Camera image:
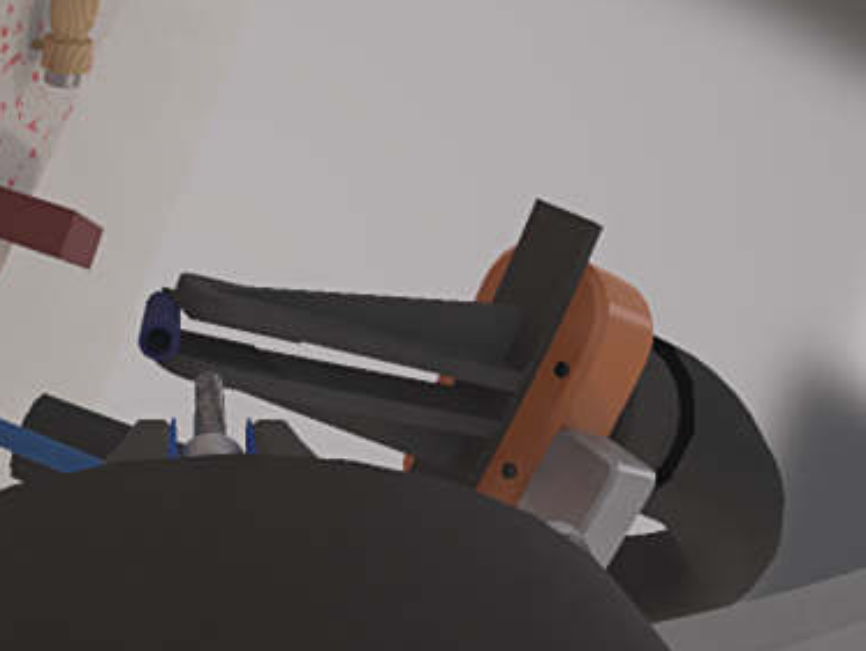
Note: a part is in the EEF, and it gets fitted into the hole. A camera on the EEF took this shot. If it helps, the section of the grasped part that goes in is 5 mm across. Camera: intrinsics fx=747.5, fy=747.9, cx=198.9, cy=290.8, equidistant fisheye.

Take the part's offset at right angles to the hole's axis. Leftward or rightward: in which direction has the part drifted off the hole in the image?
Rightward
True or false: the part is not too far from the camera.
False
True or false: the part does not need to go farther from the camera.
True
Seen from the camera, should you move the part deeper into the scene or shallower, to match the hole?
Shallower
